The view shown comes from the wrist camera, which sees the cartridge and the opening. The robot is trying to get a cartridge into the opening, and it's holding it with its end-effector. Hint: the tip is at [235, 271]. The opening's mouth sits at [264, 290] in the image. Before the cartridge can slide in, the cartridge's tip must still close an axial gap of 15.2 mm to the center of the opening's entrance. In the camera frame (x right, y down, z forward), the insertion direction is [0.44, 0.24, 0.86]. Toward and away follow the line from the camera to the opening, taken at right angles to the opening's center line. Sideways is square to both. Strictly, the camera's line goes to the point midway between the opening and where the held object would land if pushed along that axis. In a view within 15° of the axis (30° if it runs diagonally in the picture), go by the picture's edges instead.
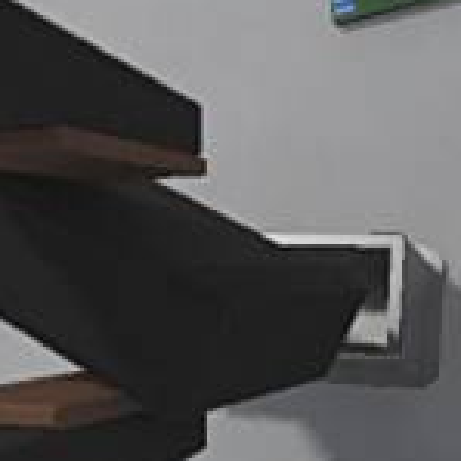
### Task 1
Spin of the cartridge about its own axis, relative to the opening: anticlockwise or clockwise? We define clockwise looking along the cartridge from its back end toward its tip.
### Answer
clockwise
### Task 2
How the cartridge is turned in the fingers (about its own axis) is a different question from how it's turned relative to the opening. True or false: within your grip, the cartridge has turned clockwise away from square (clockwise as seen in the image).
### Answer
True
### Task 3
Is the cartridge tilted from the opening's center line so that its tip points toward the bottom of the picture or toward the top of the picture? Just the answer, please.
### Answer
up
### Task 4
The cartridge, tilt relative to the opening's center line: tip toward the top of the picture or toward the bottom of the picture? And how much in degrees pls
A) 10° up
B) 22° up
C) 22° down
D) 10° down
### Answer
A
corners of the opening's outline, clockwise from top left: [154, 241], [392, 245], [386, 344], [145, 331]
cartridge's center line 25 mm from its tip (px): [167, 272]
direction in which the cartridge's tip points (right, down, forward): [0.46, 0.04, 0.89]
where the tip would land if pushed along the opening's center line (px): [267, 291]
